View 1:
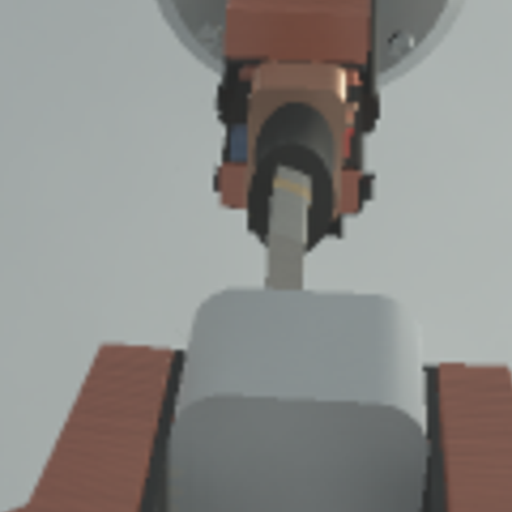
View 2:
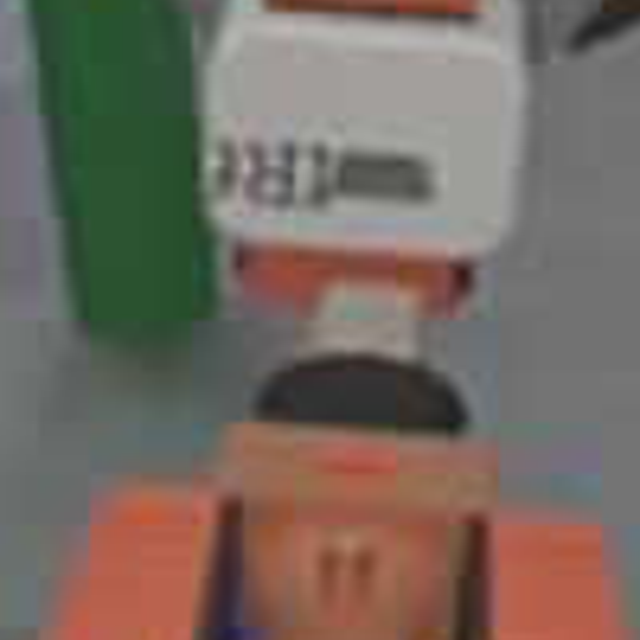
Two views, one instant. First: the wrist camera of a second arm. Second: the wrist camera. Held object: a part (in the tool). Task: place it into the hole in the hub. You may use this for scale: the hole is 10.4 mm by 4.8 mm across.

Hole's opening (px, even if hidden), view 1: [273, 395]
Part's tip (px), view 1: [285, 269]
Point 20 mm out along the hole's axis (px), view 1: [282, 294]
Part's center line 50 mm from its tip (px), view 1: [299, 99]
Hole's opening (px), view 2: [381, 177]
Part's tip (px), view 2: [371, 307]
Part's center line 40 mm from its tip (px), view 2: [345, 587]
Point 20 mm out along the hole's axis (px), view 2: [372, 275]
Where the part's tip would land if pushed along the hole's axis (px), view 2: [382, 177]
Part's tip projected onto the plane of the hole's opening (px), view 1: [272, 394]

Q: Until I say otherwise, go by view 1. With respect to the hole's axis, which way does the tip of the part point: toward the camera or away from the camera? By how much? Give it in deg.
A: 0°

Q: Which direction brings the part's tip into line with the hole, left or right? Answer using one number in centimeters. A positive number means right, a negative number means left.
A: 0.00

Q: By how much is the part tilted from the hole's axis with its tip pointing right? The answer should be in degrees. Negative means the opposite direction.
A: 0

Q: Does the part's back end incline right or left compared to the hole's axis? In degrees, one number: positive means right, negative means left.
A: 0
